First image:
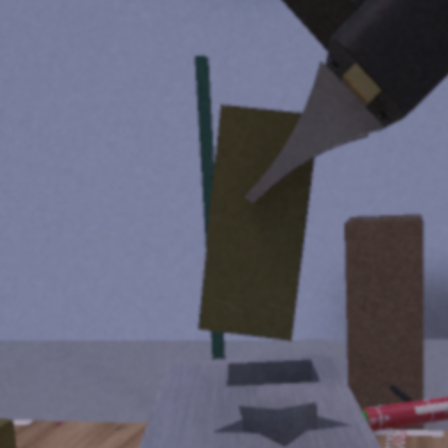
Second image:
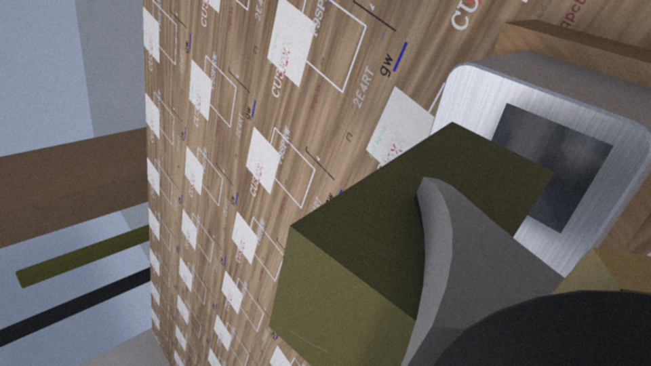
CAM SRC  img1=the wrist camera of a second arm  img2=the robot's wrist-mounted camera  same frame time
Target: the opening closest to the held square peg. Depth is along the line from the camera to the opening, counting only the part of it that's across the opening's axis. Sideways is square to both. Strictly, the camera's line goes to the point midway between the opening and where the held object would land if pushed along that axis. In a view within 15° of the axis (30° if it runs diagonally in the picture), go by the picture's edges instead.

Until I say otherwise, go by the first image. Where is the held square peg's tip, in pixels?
(248, 326)

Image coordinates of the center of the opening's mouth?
(271, 372)

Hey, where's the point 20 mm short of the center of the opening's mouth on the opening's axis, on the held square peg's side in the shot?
(269, 328)

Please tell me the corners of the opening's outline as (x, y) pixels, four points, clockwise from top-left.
(227, 363), (311, 359), (320, 382), (226, 386)

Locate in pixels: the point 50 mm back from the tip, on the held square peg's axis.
(261, 211)

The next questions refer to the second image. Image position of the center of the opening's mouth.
(533, 168)

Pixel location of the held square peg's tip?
(477, 187)

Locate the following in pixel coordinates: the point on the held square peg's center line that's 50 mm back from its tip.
(418, 249)

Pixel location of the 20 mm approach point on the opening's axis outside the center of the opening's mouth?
(510, 182)

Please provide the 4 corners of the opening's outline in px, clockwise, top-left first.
(506, 102), (614, 145), (560, 233), (472, 184)

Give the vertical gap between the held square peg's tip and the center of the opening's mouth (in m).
0.0229 m

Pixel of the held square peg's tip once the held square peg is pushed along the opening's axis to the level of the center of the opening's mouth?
(504, 171)

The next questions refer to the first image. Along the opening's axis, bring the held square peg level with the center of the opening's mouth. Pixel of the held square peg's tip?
(250, 377)

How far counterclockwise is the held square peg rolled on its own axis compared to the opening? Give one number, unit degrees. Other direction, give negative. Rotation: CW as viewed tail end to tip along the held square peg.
-5

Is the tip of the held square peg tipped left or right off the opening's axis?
left

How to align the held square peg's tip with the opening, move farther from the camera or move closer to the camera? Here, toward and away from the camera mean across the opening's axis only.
farther

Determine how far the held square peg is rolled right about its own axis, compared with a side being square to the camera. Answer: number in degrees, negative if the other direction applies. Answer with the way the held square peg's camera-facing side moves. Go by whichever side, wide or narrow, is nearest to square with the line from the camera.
-3
